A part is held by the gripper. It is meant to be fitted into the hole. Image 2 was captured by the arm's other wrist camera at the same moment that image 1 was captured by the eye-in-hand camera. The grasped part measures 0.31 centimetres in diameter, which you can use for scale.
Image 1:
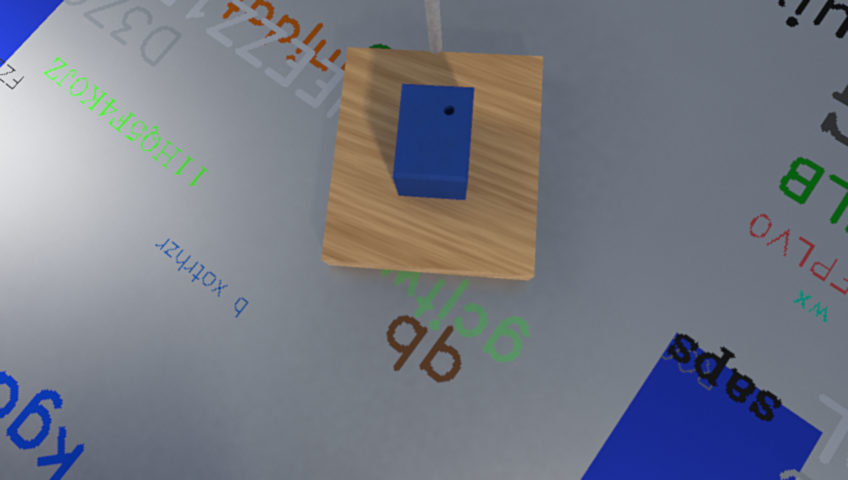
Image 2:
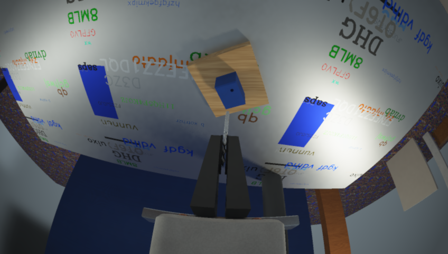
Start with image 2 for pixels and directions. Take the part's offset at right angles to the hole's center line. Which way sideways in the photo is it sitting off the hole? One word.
left
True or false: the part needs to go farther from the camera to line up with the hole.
False
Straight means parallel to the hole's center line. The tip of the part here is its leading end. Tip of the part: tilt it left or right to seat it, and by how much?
Left by 2°
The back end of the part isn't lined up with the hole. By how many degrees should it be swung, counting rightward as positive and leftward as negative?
+2°
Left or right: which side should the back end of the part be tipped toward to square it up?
Right
